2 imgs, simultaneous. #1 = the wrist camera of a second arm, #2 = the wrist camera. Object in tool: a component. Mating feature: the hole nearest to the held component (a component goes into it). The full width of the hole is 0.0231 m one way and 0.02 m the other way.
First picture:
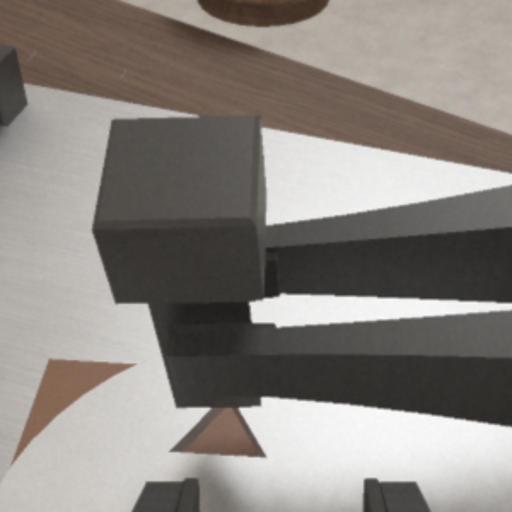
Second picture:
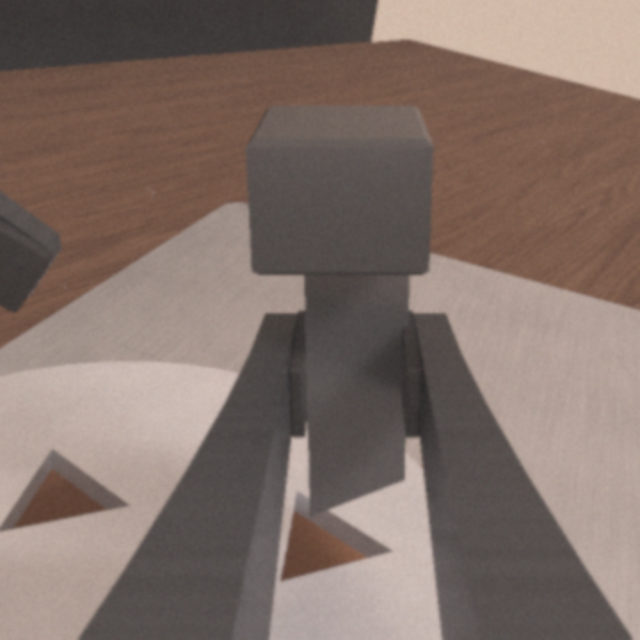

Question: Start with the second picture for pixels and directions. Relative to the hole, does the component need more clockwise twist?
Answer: Yes.
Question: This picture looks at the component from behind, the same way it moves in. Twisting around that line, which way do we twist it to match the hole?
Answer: Clockwise.
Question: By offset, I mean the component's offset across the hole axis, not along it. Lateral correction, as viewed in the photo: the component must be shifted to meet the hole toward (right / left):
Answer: Left
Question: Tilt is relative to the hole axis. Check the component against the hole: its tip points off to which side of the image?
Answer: Right
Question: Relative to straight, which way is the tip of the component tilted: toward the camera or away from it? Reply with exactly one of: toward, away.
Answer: toward
